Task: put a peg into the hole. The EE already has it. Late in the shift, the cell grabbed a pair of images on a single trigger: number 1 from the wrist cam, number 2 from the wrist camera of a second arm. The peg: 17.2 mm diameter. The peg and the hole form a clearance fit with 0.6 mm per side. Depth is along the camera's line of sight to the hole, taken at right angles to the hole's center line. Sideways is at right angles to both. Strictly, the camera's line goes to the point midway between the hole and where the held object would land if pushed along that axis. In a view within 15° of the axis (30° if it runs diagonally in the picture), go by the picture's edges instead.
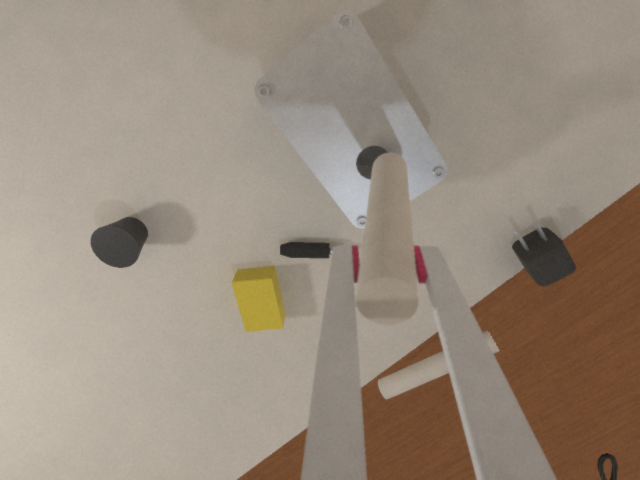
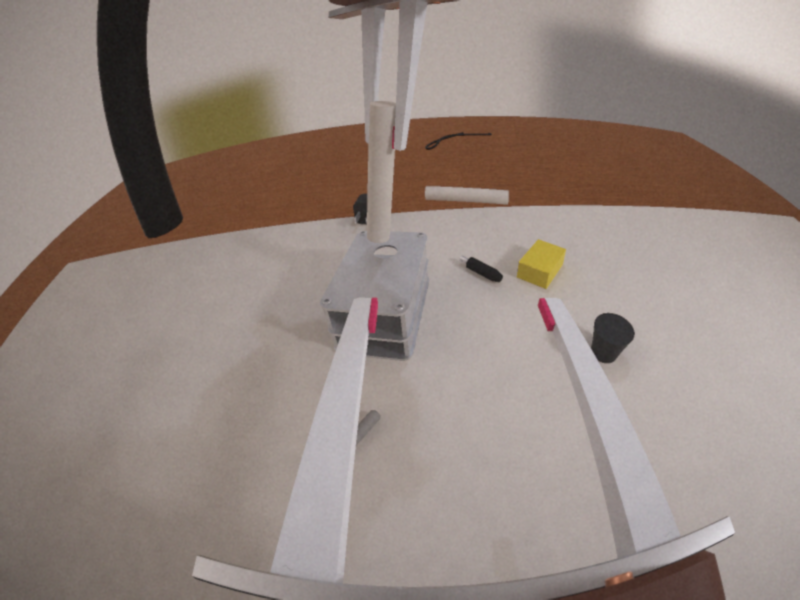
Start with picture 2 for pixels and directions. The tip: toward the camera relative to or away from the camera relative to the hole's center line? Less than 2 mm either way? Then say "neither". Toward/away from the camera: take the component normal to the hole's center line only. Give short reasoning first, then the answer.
Picture 2: tip at (378, 236), hole at (385, 251)
Picture 1: tip at (389, 169), hole at (373, 163)
Let g be the gap along the axis, d the offset away from picture 2's camera, and s the offset to the right in picture 2
s ≈ -3.9 mm
In picture 2 it looks 11.8 mm out along the axis: 0.84 g + 0.54 d = 11.8
In picture 1 it looks 5.8 mm out along the axis: 0.29 g + 0.81 d + 0.51 s = 5.8
Solving: g = 10.2 mm, d = 6.0 mm
Answer: Away

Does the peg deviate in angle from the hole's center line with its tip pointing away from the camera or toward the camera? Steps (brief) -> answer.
Tip at (378, 236)
50 mm back along its center line: (380, 176)
If it were straight, that would be at (369, 175)
The difference has a component of 1.7 px toward the camera
At about 0.51 px/mm, that's 1.7 / 0.51 = 3.3 mm
Its tail end leans asin(3.3 / 50) = 4° that way, so its tip points away from the camera
Answer: Away

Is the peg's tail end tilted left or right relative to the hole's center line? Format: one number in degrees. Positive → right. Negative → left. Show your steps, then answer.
Tip at (378, 236)
50 mm back along its center line: (380, 176)
If it were straight, that would be at (369, 175)
The difference has a component of 10.4 px right
At about 1.46 px/mm, that's 10.4 / 1.46 = 7.1 mm
Its tail end leans asin(7.1 / 50) = 8° that way, so its tip points left
Answer: 8
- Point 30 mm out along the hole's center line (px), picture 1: (379, 181)
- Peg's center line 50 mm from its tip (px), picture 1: (388, 215)
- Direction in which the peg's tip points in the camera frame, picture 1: [0.15, -0.52, 0.84]
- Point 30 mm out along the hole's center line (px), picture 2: (380, 216)
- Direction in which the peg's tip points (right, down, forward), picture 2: [-0.07, 0.73, 0.68]
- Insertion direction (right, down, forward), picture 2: [0.08, 0.76, 0.64]
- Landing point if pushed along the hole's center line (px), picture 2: (379, 248)
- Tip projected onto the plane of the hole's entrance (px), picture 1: (386, 163)
